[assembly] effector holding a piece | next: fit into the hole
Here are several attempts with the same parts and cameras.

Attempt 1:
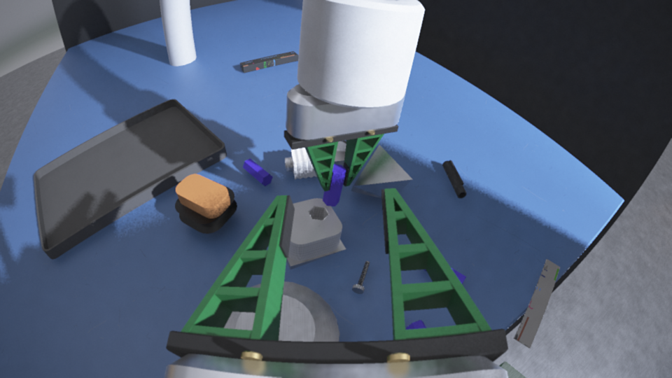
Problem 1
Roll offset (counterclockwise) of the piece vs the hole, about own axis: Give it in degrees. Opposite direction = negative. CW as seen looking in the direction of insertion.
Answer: 6
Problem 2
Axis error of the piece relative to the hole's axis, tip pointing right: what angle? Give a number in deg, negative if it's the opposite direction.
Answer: -3
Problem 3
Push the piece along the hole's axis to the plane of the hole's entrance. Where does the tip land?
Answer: (330, 202)
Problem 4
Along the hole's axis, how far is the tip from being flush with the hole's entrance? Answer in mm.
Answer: 1.2 mm

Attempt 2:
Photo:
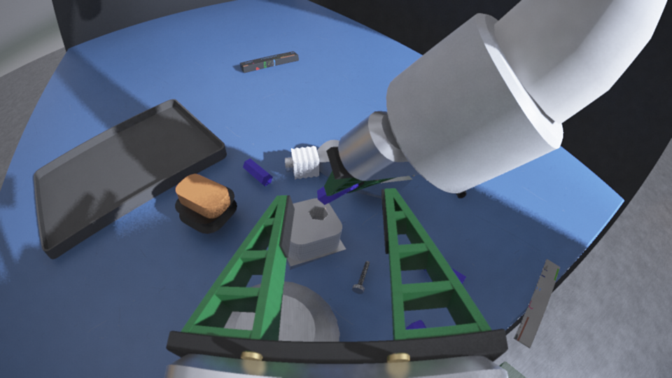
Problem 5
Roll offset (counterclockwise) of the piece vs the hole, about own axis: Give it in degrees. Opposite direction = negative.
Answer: -14
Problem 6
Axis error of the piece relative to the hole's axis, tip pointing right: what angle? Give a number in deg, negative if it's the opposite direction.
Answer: -29
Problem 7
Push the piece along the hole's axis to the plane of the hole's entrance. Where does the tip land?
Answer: (321, 217)
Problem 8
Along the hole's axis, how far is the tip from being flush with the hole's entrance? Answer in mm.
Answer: 23.9 mm

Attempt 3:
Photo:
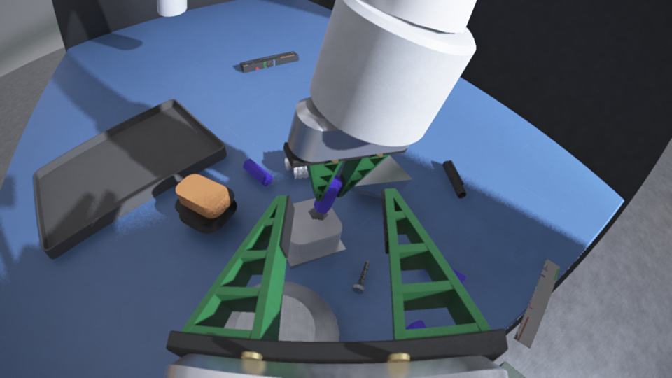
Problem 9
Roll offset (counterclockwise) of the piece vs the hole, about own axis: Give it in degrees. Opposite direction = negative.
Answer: 0
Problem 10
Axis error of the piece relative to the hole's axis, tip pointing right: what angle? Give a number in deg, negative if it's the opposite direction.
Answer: -10
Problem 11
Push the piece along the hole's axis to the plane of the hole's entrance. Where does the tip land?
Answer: (320, 213)
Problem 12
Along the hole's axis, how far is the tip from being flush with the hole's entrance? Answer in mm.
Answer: 7.7 mm

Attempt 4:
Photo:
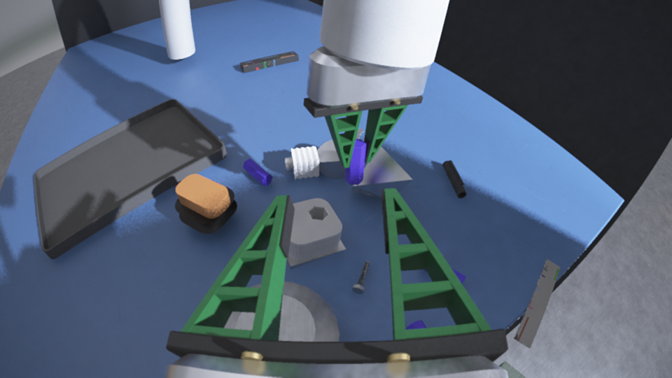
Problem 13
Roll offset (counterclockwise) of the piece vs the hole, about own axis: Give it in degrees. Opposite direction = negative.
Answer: 1
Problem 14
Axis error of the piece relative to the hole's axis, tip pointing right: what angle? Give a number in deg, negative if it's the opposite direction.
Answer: 6
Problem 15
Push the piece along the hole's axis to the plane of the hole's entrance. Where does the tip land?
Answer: (348, 206)
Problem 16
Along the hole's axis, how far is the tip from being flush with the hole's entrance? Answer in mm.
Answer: 29.9 mm

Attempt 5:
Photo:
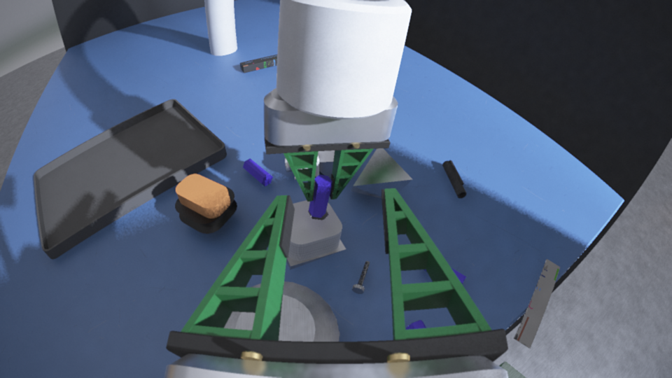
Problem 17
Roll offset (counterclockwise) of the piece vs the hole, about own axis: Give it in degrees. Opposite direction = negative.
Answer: 3
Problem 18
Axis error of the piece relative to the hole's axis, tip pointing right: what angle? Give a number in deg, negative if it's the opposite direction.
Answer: -3
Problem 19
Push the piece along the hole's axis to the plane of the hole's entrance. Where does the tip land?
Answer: (316, 213)
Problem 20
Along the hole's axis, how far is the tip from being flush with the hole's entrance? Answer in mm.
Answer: 1.6 mm

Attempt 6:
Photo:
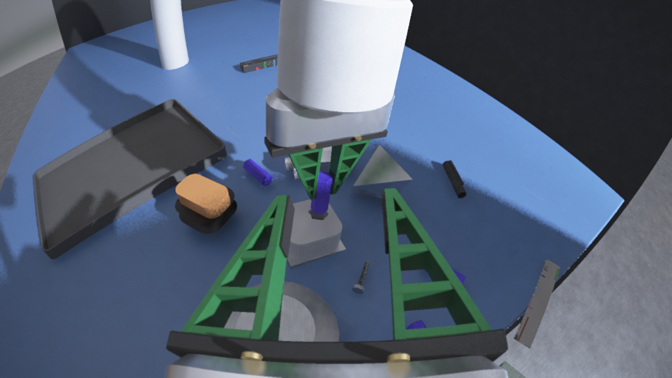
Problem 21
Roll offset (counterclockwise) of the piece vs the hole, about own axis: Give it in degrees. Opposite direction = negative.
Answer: 0
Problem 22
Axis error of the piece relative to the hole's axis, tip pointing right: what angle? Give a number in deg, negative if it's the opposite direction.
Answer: 0
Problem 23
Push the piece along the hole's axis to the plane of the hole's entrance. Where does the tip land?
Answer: (318, 212)
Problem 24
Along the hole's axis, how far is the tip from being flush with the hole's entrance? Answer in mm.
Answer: 4.6 mm

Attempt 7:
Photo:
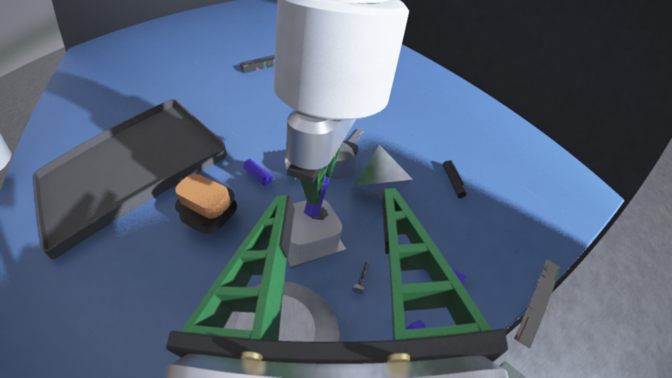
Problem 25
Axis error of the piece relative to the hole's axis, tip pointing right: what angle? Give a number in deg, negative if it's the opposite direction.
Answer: -7
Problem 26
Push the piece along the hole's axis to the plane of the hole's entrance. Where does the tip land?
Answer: (311, 213)
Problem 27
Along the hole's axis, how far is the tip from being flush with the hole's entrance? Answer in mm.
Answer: 1.1 mm

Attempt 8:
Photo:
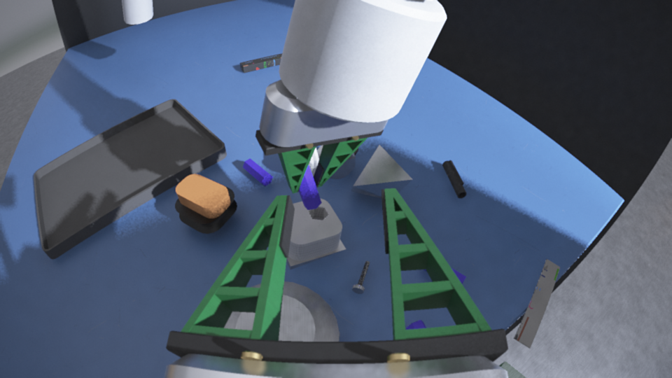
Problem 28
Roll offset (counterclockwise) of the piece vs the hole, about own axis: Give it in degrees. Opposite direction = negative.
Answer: 1
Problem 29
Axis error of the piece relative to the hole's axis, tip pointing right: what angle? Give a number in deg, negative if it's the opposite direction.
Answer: 22
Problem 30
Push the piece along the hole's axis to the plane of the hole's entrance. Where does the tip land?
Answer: (311, 219)
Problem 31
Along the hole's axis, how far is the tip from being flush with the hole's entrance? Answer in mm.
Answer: 17.6 mm
